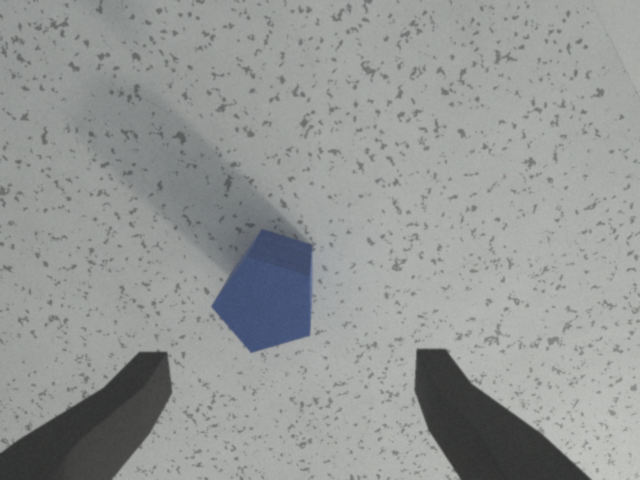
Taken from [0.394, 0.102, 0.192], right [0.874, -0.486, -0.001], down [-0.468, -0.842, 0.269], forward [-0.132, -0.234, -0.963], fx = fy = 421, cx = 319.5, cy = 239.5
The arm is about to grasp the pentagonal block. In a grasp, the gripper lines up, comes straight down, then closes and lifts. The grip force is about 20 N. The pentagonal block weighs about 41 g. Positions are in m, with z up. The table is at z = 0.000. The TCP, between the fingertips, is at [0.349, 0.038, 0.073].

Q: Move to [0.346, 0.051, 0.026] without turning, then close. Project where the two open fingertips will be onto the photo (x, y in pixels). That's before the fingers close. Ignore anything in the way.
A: [183, 289] and [370, 287]

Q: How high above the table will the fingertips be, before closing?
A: 0.026 m

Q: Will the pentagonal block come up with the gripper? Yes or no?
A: Yes
